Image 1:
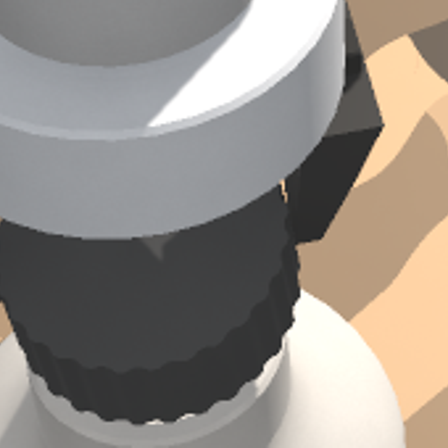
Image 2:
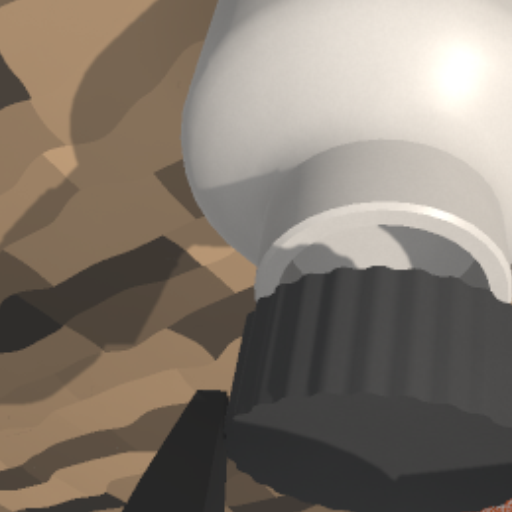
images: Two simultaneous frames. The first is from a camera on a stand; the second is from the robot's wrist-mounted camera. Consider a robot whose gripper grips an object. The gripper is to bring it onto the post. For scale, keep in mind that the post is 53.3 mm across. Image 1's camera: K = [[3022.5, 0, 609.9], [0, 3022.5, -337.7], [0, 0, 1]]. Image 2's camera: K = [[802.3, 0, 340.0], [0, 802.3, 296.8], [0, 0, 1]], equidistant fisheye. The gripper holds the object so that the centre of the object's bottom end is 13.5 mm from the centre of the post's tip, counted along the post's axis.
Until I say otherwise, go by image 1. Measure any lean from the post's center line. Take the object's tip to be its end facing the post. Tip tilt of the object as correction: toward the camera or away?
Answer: As correction, the tip should be tilted 7.8° toward the camera.

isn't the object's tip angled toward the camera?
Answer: no

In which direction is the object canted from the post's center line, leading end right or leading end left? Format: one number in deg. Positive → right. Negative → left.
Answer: 4.3

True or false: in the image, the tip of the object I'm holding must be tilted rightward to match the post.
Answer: False

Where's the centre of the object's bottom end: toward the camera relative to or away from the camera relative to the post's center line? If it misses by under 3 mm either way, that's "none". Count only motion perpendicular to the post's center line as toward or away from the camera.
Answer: none
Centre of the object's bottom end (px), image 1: (157, 291)
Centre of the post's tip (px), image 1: (155, 332)
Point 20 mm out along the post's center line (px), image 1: (147, 273)
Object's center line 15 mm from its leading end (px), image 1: (146, 255)
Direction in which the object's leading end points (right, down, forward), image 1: [0.02, 0.63, 0.78]
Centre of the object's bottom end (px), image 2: (391, 354)
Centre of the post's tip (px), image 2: (383, 302)
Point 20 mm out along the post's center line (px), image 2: (384, 382)
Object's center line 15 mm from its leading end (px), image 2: (385, 424)
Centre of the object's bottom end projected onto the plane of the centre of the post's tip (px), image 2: (391, 302)
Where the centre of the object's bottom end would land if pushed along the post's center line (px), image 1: (162, 330)
